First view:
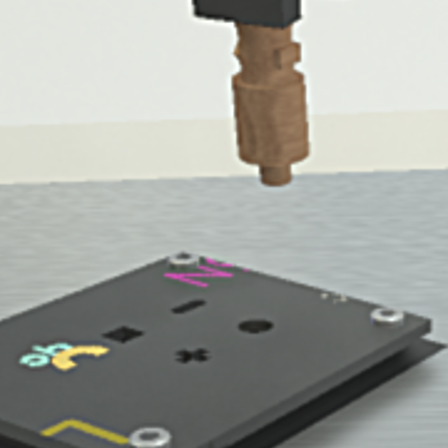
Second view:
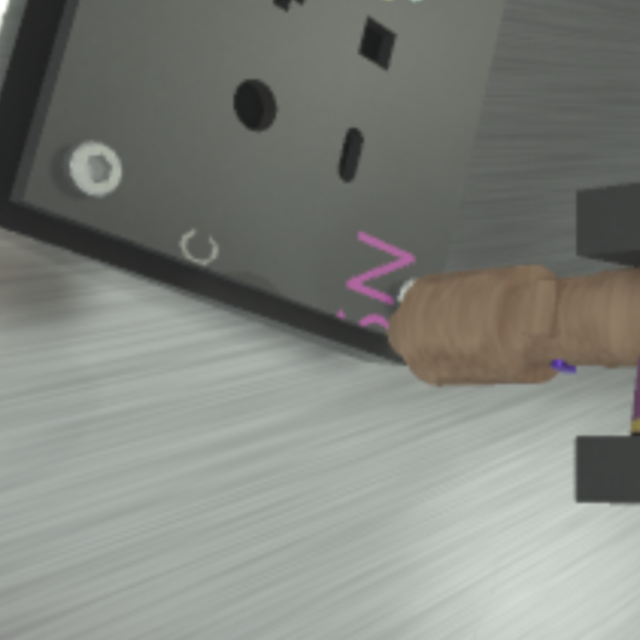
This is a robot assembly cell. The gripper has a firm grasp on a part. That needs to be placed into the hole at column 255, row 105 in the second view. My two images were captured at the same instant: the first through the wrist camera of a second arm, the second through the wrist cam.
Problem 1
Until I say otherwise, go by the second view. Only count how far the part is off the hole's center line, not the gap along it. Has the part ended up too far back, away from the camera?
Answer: Yes
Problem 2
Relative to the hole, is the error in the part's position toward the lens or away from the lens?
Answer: Away from the lens
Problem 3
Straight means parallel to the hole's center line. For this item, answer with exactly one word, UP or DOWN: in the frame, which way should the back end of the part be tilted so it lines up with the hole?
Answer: DOWN
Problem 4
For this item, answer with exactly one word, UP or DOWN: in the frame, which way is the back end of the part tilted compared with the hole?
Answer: UP
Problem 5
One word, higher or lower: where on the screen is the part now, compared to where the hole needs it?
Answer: lower
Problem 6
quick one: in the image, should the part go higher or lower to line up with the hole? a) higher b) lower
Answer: a
